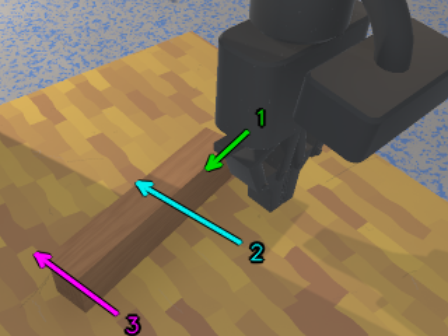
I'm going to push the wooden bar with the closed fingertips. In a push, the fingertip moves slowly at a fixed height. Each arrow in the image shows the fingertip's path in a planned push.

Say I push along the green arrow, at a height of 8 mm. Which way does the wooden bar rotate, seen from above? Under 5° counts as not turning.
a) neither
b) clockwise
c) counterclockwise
a
